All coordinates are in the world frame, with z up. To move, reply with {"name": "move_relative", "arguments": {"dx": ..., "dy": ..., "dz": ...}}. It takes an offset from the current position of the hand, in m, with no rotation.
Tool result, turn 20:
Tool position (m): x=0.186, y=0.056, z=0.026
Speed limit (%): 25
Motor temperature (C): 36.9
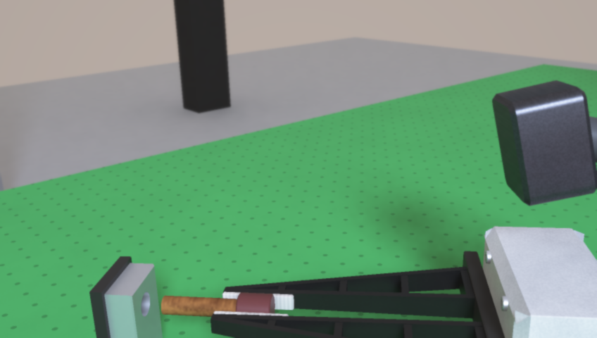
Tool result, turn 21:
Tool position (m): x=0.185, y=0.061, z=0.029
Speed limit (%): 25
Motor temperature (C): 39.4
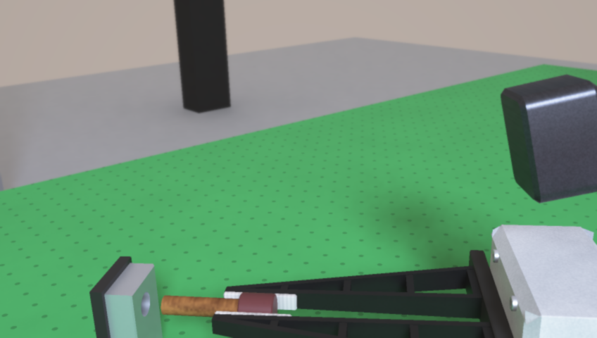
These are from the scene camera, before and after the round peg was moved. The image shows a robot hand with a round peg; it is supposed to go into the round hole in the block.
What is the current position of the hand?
x=0.185, y=0.061, z=0.029
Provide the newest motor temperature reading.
39.4 C
